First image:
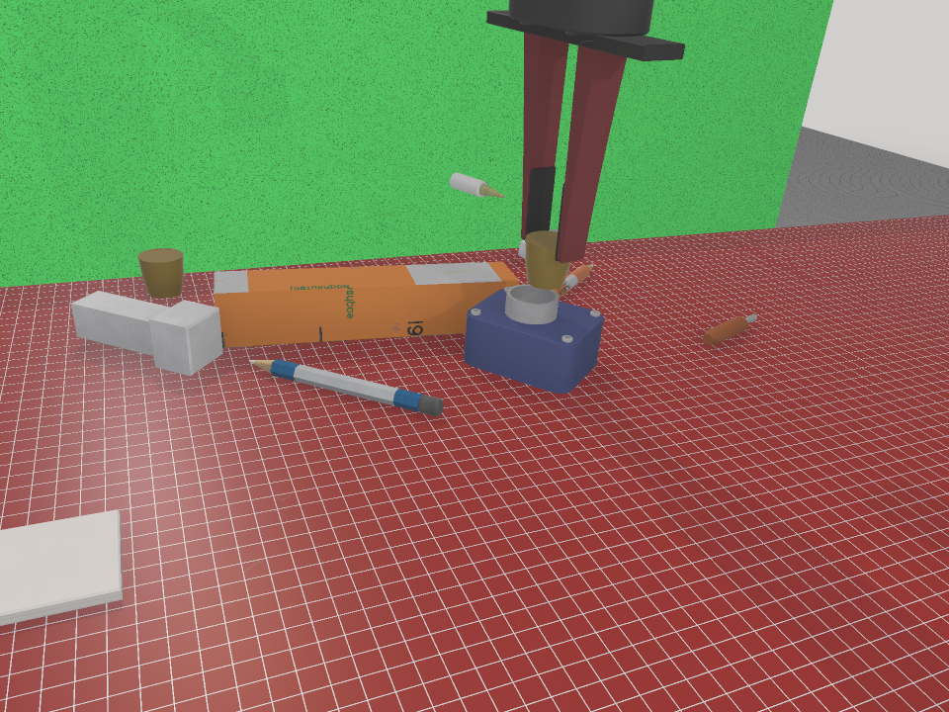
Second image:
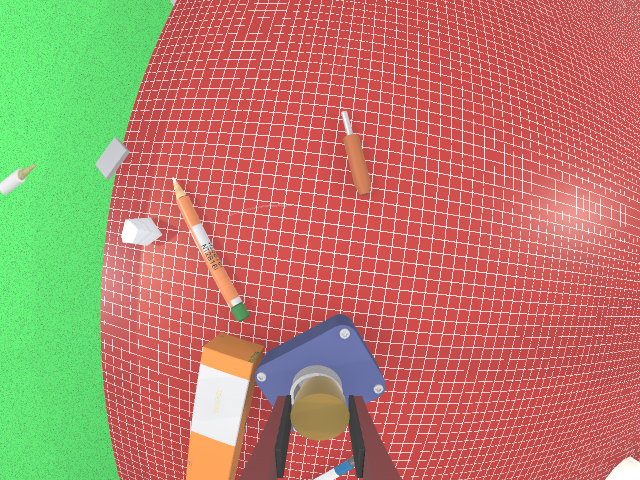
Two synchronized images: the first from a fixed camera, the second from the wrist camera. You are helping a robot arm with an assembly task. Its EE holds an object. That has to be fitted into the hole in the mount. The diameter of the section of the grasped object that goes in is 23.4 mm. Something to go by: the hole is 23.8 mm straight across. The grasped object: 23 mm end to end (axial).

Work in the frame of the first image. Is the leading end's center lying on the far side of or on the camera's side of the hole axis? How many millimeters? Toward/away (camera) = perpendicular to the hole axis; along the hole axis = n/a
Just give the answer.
2.0 mm to the far side
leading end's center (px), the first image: (545, 282)
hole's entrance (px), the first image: (532, 294)
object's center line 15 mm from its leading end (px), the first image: (548, 255)
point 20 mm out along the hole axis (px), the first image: (537, 258)
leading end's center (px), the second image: (319, 392)
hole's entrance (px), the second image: (316, 396)
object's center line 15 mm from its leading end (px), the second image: (319, 408)
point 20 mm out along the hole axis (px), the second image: (315, 415)
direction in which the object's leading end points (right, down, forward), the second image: [0.00, 0.00, 1.00]
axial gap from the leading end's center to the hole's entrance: 6.8 mm
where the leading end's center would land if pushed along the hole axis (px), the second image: (320, 386)
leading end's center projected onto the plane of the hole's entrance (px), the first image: (544, 294)
